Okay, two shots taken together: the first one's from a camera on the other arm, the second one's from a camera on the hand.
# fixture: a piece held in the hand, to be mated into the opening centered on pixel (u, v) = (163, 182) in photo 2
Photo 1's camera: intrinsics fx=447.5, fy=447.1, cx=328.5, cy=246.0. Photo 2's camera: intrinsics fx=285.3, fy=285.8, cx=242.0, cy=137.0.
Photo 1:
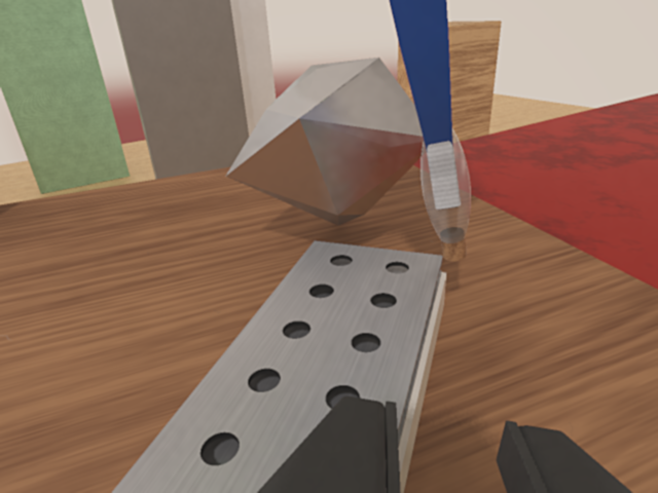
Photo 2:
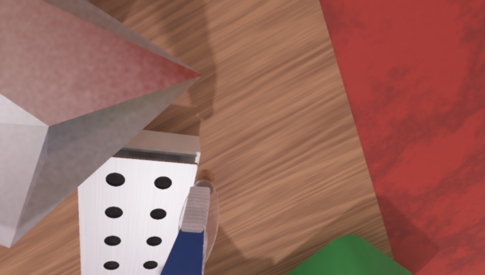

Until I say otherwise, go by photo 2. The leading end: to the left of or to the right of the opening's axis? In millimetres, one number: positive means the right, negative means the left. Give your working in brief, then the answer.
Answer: Leading end at [206, 175], opening at [163, 182]
Gap along the axis ≈ 2.6 mm
Pushed straight in, it lands at [205, 172]
Its miss has a component of 43.0 px to the right
Scale that way ≈ 2.2 px/mm
Offset = 43.0 / 2.2 = 19.5 mm
So: 19.5
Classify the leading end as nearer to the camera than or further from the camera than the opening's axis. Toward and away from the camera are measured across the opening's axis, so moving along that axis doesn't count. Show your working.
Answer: Photo 2: leading end at [206, 175], opening at [163, 182]
Photo 1: leading end at [455, 255], opening at [397, 267]
Let g be the gap along the axis, d the offset away from photo 2's camera, and s the offset to the right in photo 2
s ≈ 19.6 mm
In photo 2 it looks -3.6 mm out along the axis: 0.66 g + 0.75 d - 0.08 s = -3.6
In photo 1 it looks 4.5 mm out along the axis: 0.86 g - 0.51 d - 0.01 s = 4.5
Solving: g = 2.5 mm, d = -4.9 mm
So: nearer
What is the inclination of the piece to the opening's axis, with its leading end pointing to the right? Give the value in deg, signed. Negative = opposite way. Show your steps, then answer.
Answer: Leading end at [206, 175]
10 mm back along its center line: [203, 190]
If it were straight, that would be at [208, 190]
The difference has a component of 4.3 px to the left
At about 2.34 px/mm, that's 4.3 / 2.34 = 1.8 mm
Its rear end leans asin(1.8 / 10) = 10° that way, so its leading end points to the right
So: 10
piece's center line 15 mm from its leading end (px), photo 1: [449, 216]
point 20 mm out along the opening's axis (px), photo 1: [398, 214]
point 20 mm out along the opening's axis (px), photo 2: [161, 215]
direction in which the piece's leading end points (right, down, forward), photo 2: [-0.01, -0.53, 0.85]
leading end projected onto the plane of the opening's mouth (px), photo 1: [454, 262]
